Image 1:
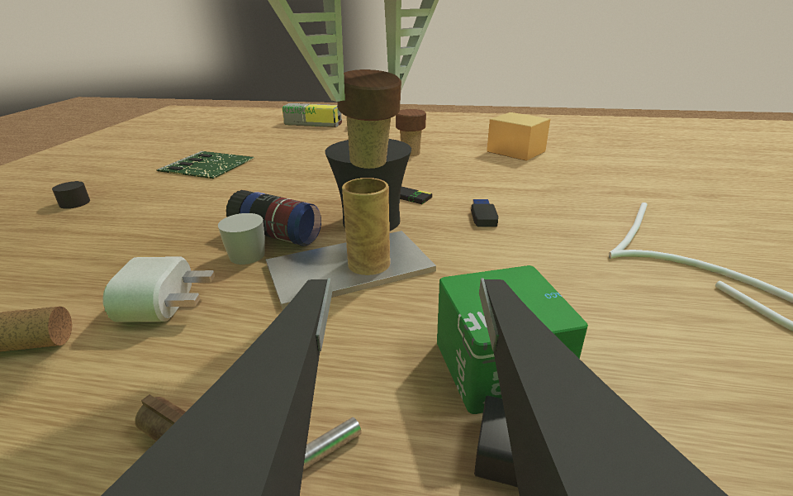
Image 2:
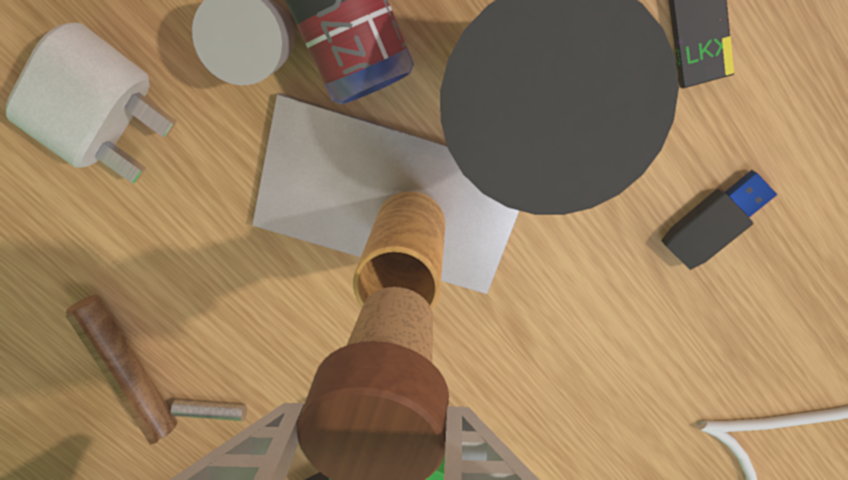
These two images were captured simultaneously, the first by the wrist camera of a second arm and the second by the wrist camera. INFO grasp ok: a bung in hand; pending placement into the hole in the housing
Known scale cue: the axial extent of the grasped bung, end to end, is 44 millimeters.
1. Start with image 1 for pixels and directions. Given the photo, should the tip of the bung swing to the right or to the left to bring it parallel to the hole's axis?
Right
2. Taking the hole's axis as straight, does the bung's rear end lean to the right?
Yes
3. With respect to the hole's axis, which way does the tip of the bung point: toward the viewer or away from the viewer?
Away
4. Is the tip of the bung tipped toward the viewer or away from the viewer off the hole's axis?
Away
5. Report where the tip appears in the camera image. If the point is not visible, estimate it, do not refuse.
[368, 160]
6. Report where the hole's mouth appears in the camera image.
[365, 185]
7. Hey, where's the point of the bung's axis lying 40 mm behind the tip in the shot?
[369, 85]
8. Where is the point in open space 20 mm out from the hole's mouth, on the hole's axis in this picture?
[363, 150]
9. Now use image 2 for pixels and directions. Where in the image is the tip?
[397, 316]
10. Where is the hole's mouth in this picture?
[396, 287]
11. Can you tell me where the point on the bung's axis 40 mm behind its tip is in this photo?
[372, 432]
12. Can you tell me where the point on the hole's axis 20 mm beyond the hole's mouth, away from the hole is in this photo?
[388, 322]
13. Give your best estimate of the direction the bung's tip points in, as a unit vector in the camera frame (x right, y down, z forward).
[0.08, -0.51, 0.86]
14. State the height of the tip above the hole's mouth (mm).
14.7 mm
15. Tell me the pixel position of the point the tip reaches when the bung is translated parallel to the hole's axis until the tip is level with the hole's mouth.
[402, 291]
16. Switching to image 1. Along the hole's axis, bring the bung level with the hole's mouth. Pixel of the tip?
[369, 185]
